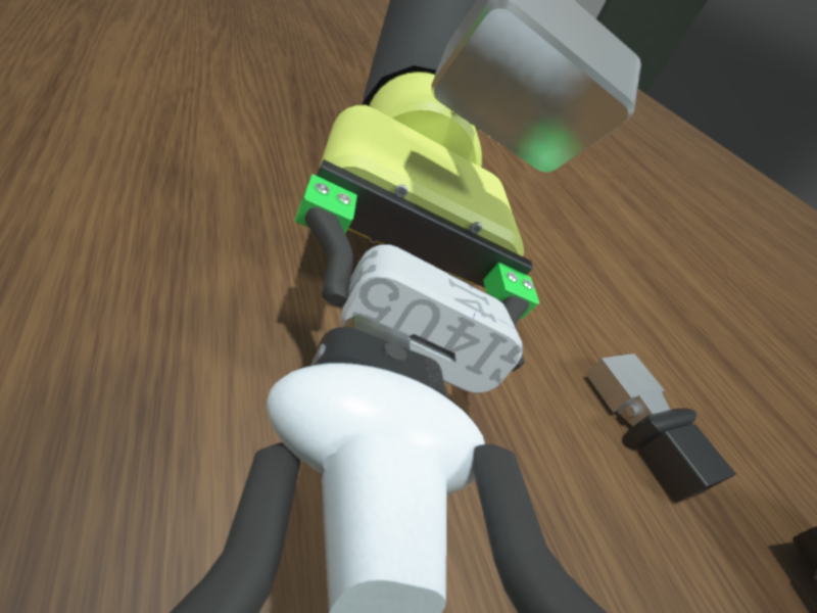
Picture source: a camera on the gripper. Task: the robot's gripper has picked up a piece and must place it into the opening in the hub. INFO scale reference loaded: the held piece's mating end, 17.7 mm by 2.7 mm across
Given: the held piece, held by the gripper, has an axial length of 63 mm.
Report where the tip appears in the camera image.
(380, 328)
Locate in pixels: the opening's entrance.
(432, 347)
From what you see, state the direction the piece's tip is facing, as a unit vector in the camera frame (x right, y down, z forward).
[-0.07, -0.50, 0.87]
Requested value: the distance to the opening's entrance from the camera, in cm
13.0 cm
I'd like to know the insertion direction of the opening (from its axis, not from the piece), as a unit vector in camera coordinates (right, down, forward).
[-0.02, -0.47, 0.88]
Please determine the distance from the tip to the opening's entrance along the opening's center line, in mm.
16.8
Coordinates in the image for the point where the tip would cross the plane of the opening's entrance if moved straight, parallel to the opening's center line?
(382, 297)
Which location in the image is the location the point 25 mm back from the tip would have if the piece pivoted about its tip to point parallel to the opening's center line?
(376, 393)
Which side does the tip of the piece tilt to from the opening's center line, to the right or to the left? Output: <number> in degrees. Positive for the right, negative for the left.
-2.5
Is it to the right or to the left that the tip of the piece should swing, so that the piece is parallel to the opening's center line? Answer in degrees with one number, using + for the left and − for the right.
-2.5
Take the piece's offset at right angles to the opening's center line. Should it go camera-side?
No.
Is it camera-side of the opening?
Yes.
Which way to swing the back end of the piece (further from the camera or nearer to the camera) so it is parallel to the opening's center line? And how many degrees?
2.1° nearer
